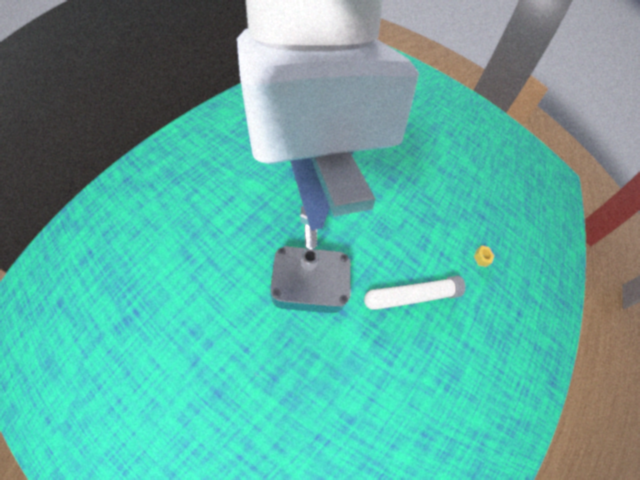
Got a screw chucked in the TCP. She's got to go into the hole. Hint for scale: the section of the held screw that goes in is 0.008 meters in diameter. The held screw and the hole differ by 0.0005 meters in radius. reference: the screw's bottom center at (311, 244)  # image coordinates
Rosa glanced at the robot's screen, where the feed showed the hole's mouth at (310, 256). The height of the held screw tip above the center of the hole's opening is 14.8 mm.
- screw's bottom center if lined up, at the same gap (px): (312, 247)
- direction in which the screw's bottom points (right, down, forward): [-0.02, 0.58, 0.82]
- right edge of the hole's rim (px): (316, 257)
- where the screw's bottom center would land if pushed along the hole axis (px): (309, 253)
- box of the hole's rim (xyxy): [304, 250, 316, 261]

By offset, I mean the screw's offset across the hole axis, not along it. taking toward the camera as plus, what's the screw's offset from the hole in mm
-2 mm
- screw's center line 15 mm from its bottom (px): (311, 231)

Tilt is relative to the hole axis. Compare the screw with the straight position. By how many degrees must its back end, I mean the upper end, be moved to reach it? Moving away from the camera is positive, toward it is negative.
-5°

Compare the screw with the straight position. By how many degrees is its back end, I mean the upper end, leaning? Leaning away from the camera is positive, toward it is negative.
+5°
